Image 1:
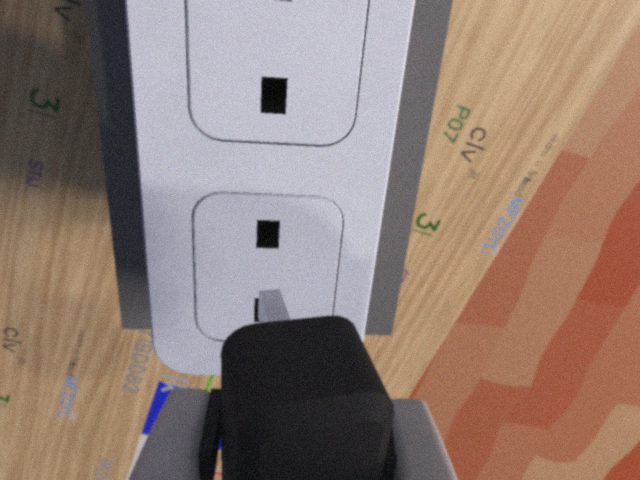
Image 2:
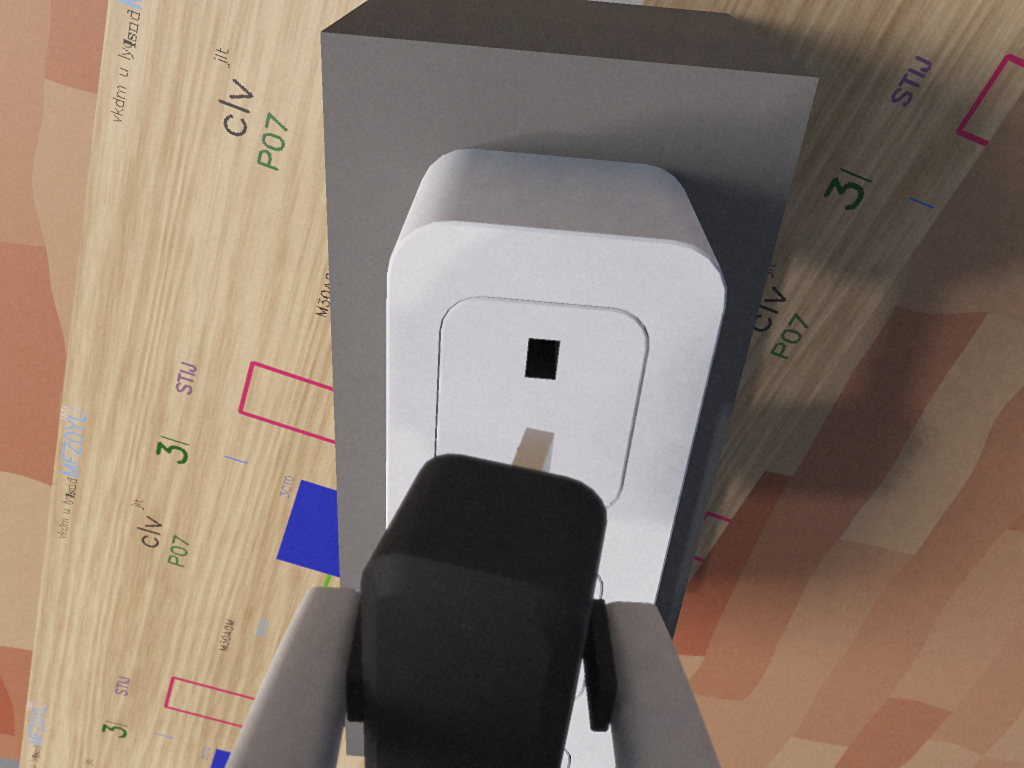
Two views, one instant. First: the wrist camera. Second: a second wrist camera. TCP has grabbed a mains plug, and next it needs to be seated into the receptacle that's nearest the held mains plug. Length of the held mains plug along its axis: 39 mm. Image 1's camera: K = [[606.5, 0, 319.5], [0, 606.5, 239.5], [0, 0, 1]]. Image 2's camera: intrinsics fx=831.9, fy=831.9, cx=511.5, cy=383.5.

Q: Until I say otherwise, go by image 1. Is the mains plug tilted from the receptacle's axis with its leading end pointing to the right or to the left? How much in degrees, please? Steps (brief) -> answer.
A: Leading end at [266, 344]
30 mm back along its center line: [300, 464]
If it were straight, that would be at [263, 468]
The difference has a component of 37.3 px to the right
At about 6.16 px/mm, that's 37.3 / 6.16 = 6.1 mm
Its tail end leans asin(6.1 / 30) = 12° that way, so its leading end points to the left
Final answer: Left, 12 deg
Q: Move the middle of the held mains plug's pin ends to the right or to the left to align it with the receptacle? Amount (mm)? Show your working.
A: Leading end at [266, 344], receptacle at [266, 273]
Gap along the axis ≈ 25.2 mm
Pushed straight in, it lands at [268, 274]
Its miss has a component of 1.9 px to the right
Scale that way ≈ 4.19 px/mm
Offset = 1.9 / 4.19 = 0.5 mm
Final answer: Left, 0.5 mm
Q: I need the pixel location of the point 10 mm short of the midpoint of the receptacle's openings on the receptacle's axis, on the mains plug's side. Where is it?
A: [265, 299]
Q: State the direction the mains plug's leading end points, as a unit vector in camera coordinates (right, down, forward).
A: [-0.26, -0.51, 0.82]
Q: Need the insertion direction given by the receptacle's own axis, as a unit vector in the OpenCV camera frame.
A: [-0.06, -0.52, 0.85]
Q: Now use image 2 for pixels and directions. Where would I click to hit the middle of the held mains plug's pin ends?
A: [531, 507]
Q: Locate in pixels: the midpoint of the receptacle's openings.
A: [535, 414]
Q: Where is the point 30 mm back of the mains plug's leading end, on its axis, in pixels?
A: [476, 666]
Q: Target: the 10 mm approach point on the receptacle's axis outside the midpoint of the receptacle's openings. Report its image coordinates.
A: [535, 448]
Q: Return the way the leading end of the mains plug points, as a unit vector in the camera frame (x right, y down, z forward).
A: [0.23, -0.49, 0.84]
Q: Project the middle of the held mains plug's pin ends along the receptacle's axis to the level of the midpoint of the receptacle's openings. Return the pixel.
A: [533, 413]
